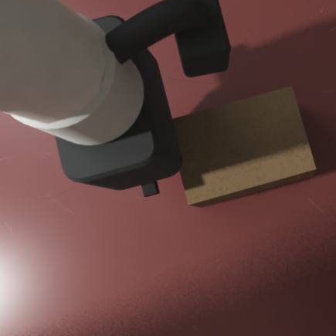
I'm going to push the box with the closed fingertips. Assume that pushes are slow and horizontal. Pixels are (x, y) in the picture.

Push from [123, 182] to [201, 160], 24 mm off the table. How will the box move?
It slides along with almost no turn.
